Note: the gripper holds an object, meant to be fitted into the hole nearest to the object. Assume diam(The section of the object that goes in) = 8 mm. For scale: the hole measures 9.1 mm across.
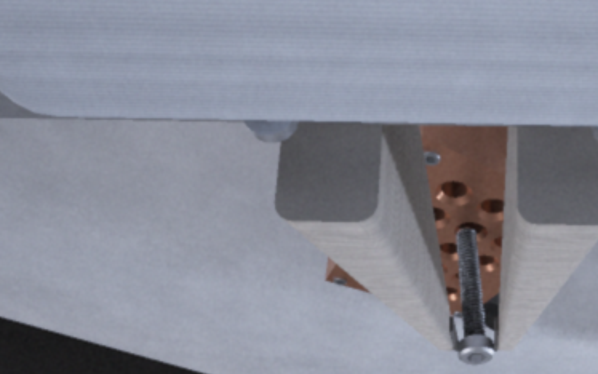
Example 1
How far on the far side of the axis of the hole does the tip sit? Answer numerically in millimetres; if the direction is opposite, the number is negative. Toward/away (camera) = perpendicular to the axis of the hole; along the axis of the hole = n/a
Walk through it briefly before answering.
Tip at (466, 234), hole at (470, 232)
Gap along the axis ≈ 1.0 mm
Pushed straight in, it lands at (466, 232)
Its miss has a component of 0.1 px closer to the camera
Scale that way ≈ 1.52 px/mm
Offset = 0.1 / 1.52 = 0.1 mm
So: -0.1
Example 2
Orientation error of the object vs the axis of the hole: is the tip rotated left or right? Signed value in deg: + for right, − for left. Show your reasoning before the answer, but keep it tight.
Tip at (466, 234)
50 mm back along its center line: (475, 347)
If it were straight, that would be at (462, 354)
The difference has a component of 12.5 px right
At about 2.87 px/mm, that's 12.5 / 2.87 = 4.4 mm
Its back end leans asin(4.4 / 50) = 5° that way, so its tip points left
So: -5
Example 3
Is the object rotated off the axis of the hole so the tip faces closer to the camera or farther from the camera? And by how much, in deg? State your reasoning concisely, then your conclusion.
If it were straight, the object would be seen about 55° from end-on
It's seen about 49° from end-on
Its back end leans 55 - 49 = 6° closer to the camera, so its tip points farther from the camera
So: farther, 6°
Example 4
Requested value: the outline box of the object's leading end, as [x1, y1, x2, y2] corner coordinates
[456, 227, 476, 240]
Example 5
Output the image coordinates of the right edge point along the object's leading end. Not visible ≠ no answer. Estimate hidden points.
(476, 234)
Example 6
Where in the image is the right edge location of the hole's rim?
(482, 232)
